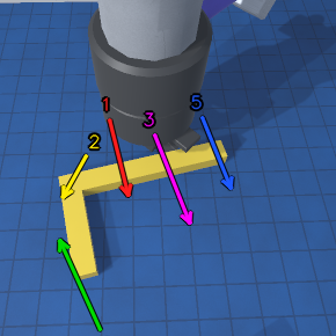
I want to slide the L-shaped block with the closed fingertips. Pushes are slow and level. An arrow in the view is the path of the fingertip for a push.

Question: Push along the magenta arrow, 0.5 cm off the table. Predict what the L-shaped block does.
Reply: It slides, and turns clockwise by about 45° (seen from above).
